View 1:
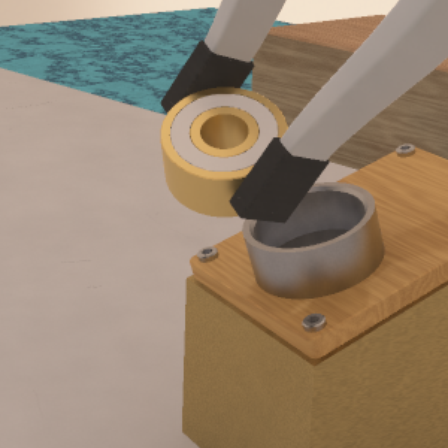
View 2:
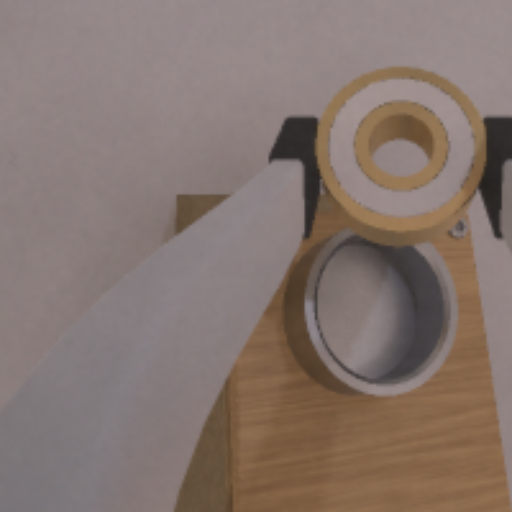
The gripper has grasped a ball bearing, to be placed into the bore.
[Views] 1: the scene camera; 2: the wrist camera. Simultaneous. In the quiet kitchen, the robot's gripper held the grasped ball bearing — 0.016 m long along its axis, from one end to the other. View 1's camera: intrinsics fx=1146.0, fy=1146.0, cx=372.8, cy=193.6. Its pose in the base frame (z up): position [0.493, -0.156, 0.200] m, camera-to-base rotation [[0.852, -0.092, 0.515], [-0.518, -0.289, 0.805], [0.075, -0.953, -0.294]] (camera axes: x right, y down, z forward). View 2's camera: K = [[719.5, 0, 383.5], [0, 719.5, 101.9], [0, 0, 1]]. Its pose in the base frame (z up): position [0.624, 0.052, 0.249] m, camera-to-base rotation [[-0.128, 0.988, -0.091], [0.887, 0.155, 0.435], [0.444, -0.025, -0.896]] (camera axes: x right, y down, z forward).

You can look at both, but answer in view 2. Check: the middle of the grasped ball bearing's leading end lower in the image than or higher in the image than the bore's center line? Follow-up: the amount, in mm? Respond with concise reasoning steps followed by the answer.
Leading end at [399, 167], bore at [385, 304]
Gap along the axis ≈ 30.8 mm
Pushed straight in, it lands at [344, 200]
Its miss has a component of 111.4 px up in the image
Scale that way ≈ 4.08 px/mm
Offset = 111.4 / 4.08 = 27.3 mm
Answer: 27.3 mm higher
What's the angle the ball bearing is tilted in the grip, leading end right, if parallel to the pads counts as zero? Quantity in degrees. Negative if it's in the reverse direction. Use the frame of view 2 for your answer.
0
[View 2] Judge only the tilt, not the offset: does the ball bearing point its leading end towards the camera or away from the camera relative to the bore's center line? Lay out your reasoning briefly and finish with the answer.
Leading end at [399, 167]
10 mm back along its center line: [400, 153]
If it were straight, that would be at [421, 154]
The difference has a component of 16.3 px towards the camera
At about 4.13 px/mm, that's 16.3 / 4.13 = 3.9 mm
Its rear end leans asin(3.9 / 10) = 23° that way, so its leading end points away from the camera
Answer: away
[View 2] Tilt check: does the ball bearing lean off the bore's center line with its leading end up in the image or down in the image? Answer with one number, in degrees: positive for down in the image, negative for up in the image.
10
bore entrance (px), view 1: [308, 215]
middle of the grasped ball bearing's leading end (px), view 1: [226, 169]
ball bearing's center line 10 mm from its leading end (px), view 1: [225, 145]
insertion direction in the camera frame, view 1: [0.18, 0.86, 0.47]
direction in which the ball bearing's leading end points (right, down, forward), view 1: [-0.06, 0.64, 0.77]
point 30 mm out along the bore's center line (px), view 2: [446, 288]
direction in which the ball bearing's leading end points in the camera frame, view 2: [0.00, 0.37, 0.93]
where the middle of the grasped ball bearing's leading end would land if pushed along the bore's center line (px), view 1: [252, 262]
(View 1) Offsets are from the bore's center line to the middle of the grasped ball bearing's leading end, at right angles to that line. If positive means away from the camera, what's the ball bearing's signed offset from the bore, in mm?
-19.0 mm
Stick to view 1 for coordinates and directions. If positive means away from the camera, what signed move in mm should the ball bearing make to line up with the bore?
+19.0 mm
